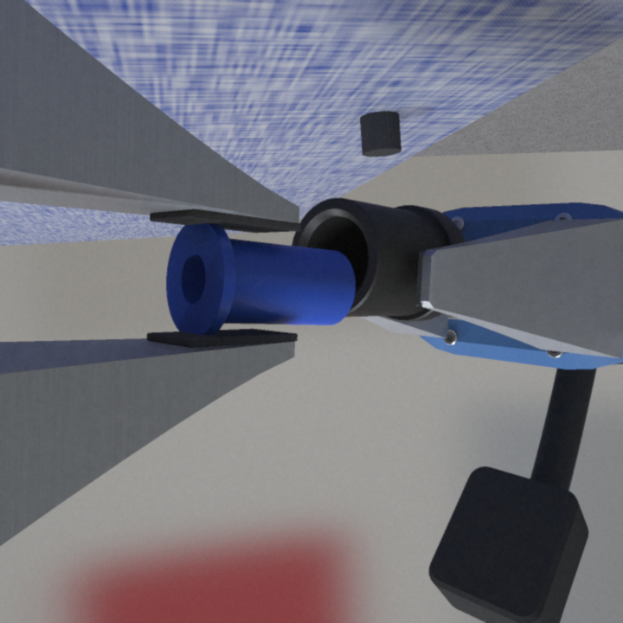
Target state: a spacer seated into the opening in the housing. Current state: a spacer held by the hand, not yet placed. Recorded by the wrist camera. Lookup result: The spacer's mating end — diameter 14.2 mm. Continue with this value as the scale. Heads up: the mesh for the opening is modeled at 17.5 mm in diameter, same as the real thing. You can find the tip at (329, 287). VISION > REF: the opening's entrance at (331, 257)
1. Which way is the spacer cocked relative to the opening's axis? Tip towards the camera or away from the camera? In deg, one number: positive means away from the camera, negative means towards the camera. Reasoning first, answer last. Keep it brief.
If it were straight, the spacer would be seen about 41° from end-on
It's seen about 49° from end-on
Its tail end leans 49 - 41 = 8° away from the camera, so its tip points towards the camera
Answer: -8

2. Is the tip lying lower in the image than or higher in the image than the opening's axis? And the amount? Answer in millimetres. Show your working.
Tip at (329, 287), opening at (331, 257)
Gap along the axis ≈ 10.2 mm
Pushed straight in, it lands at (363, 288)
Its miss has a component of 29.4 px down in the image
Scale that way ≈ 4.88 px/mm
Offset = 29.4 / 4.88 = 6.0 mm
Answer: lower, 6.0 mm

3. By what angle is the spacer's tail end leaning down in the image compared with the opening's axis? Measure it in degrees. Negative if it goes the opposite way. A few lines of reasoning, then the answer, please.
Tip at (329, 287)
20 mm back along its center line: (240, 281)
If it were straight, that would be at (250, 285)
The difference has a component of 2.9 px up in the image
At about 5.99 px/mm, that's 2.9 / 5.99 = 0.5 mm
Its tail end leans asin(0.5 / 20) = 1° that way, so its tip points down in the image
Answer: -1

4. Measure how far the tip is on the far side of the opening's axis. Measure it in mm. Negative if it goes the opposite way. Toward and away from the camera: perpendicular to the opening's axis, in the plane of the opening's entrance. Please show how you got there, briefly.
Tip at (329, 287), opening at (331, 257)
Gap along the axis ≈ 10.2 mm
Pushed straight in, it lands at (363, 288)
Its miss has a component of 33.7 px towards the camera
Scale that way ≈ 3.75 px/mm
Offset = 33.7 / 3.75 = 9.0 mm
Answer: -9.0
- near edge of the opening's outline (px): (363, 258)
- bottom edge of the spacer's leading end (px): (326, 325)
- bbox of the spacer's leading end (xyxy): [306, 250, 355, 325]
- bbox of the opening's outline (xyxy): [301, 215, 364, 299]
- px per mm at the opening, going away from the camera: 3.6
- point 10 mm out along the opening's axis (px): (298, 254)
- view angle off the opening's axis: 41 deg
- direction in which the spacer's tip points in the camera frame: [0.77, 0.03, 0.63]
